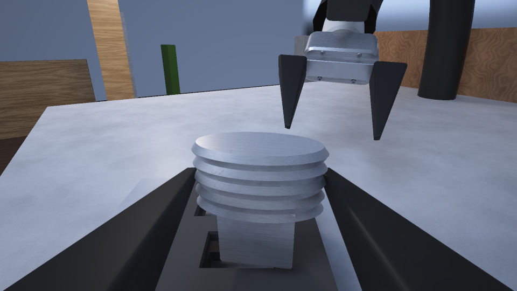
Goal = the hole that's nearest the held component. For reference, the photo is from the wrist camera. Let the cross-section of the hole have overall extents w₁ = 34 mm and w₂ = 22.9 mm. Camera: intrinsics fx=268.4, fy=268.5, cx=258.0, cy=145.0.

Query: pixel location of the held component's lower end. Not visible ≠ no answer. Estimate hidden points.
(258, 249)
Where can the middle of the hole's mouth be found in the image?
(240, 248)
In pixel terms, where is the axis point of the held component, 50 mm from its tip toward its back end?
(258, 149)
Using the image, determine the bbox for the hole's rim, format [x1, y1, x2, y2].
[201, 232, 276, 266]
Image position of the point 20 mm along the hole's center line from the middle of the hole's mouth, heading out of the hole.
(239, 213)
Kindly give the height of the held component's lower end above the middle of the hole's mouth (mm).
6 mm
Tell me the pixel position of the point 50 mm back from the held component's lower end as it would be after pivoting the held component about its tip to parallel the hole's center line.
(258, 147)
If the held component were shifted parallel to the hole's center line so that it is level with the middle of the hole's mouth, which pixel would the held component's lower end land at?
(258, 258)
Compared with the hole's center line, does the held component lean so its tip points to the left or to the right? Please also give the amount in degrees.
right, 0.3°
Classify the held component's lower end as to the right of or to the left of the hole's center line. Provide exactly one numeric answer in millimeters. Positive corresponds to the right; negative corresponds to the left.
+9
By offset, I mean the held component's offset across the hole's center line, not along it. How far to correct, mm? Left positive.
9 mm
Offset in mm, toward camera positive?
7 mm
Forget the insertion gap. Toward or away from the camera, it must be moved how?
Away from the camera
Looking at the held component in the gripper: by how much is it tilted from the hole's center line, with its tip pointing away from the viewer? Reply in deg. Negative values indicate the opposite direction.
+1.4
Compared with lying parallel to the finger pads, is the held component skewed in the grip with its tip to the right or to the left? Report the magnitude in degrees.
right, 0.3°
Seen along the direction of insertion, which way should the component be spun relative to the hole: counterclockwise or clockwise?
It should be spun counterclockwise.
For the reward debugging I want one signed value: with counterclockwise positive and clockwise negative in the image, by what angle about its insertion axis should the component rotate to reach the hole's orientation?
8.2°
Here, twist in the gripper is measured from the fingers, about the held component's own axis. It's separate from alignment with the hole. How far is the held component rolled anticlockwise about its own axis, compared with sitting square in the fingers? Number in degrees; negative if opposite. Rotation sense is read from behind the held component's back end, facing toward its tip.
-8.2
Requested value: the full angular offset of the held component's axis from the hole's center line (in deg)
1.4°
